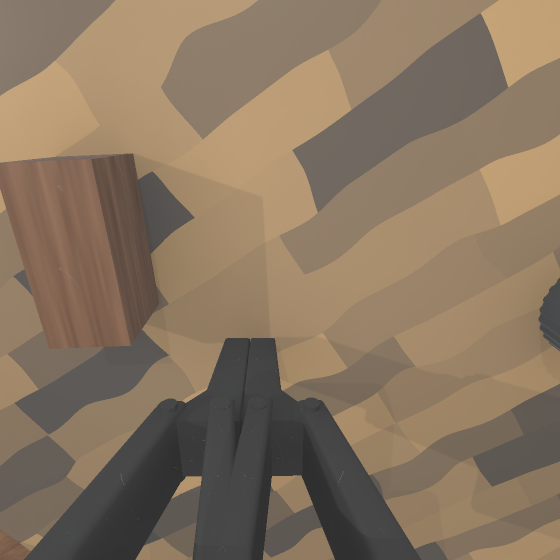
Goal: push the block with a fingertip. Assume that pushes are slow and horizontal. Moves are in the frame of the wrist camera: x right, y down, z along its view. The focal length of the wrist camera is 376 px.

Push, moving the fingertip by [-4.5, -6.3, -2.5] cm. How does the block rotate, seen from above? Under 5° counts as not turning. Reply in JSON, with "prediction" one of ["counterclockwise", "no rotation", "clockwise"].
{"prediction": "counterclockwise"}

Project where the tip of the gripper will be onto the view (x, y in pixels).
[110, 186]

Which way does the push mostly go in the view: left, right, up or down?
up

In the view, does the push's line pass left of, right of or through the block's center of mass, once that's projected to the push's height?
Right of it

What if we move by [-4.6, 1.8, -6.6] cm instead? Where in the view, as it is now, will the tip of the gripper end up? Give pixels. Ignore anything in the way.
[22, 506]
